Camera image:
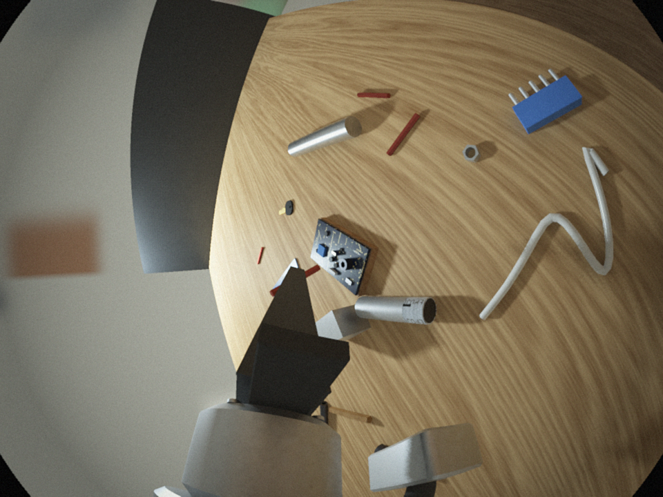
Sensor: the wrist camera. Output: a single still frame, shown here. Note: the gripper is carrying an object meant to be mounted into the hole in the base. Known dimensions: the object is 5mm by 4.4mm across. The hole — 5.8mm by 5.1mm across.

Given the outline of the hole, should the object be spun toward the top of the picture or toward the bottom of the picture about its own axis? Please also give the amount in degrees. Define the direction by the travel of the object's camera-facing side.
Can't tell exactly from this view: somewhere between 51° up and 10° down. A closer look or another angle would help.
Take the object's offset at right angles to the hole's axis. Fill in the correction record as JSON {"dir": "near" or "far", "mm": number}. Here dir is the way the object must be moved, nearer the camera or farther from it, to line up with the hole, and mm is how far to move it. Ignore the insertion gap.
{"dir": "far", "mm": 16.5}
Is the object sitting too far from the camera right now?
No
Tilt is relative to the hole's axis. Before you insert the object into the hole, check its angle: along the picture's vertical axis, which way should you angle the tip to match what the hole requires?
Down
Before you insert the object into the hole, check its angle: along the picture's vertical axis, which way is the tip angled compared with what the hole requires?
Up
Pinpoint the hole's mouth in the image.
(342, 264)
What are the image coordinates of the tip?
(318, 267)
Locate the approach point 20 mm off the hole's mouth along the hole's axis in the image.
(323, 266)
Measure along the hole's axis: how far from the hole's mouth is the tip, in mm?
35.2 mm
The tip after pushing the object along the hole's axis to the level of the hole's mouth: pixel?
(355, 263)
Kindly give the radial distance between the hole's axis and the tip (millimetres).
16.5
